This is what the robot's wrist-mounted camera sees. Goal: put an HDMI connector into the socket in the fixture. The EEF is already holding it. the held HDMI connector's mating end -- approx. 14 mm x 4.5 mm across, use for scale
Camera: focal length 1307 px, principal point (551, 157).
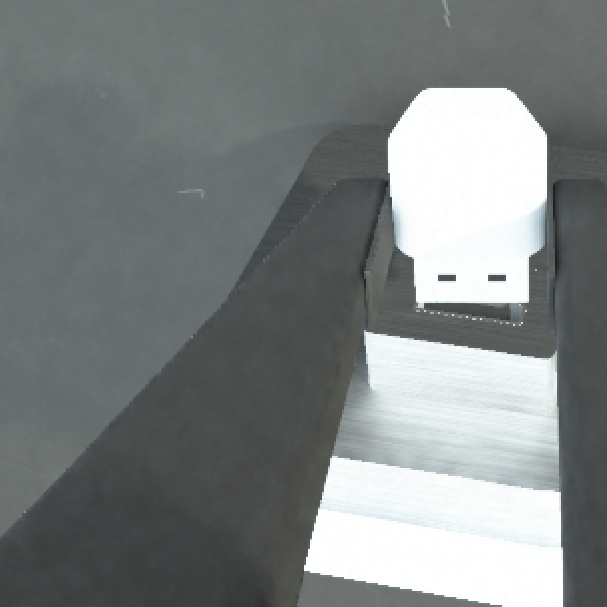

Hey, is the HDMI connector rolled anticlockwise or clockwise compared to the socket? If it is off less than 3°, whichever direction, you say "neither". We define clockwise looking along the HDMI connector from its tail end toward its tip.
Anticlockwise
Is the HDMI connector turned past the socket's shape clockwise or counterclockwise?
counterclockwise
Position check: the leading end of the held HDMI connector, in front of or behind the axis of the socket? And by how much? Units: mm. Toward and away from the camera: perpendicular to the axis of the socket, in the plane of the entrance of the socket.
14 mm in front
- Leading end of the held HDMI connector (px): (473, 290)
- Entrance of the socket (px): (471, 303)
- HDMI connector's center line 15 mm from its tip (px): (469, 198)
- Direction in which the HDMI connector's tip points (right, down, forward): [-0.01, 0.80, 0.60]
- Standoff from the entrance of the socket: 15 mm
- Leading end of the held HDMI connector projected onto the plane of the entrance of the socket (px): (476, 372)
